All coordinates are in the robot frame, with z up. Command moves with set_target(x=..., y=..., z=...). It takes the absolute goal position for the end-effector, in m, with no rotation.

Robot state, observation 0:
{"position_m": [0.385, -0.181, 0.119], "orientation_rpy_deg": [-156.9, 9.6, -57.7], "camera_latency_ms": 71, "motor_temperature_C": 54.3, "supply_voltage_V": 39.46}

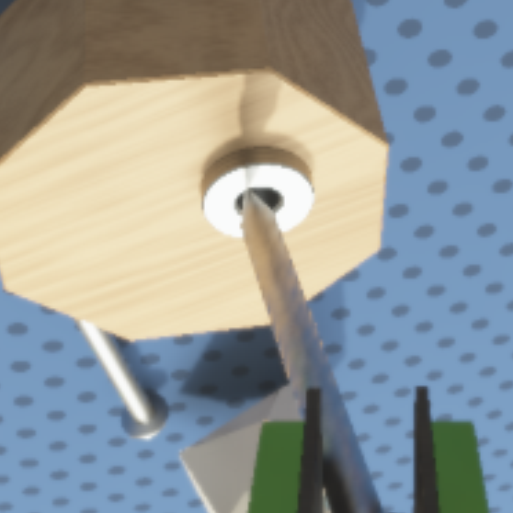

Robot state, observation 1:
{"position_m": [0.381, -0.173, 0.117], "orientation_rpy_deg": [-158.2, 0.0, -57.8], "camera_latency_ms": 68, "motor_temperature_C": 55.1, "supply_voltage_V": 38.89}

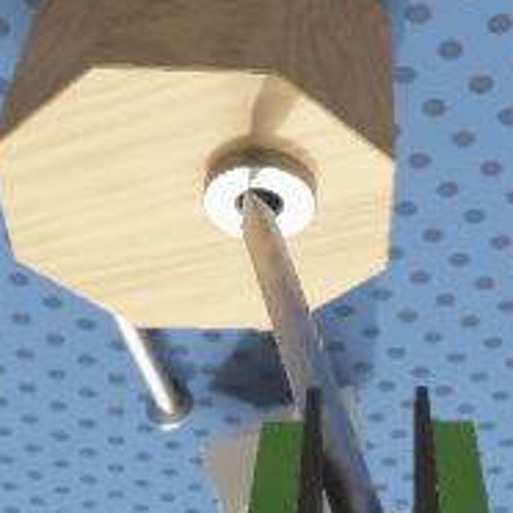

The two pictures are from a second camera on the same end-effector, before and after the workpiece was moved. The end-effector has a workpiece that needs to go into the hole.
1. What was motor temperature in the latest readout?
55.1 C
